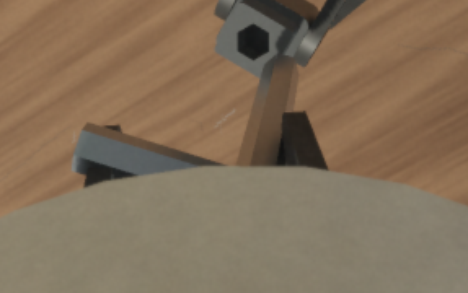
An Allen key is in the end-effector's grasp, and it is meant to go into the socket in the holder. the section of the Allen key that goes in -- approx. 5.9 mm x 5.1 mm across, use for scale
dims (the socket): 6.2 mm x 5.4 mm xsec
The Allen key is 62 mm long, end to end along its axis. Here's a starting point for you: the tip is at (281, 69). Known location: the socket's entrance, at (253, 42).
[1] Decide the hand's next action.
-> Swing the Allen key's tail end 5.8 deg left and 3.8 deg up in the image, pivoting on its tip. Roll it 12.4 deg clockwise, as seen from its tail end. Move the Allen key 5 mm left and 4 mm up in the image. Then slide it straight in.

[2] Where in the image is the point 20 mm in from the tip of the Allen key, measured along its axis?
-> (274, 103)

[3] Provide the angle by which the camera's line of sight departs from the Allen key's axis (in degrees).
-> 14.7

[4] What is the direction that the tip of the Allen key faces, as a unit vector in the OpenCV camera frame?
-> [0.17, -0.36, 0.92]

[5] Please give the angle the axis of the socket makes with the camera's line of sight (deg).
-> 13.5

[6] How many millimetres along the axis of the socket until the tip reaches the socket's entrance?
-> Hard to tell from nearly end-on: roughly 0 to 13 mm. A side view would help.

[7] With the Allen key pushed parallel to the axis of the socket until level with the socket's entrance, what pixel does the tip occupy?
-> (284, 66)

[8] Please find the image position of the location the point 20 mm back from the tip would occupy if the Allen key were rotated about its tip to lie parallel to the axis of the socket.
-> (260, 94)
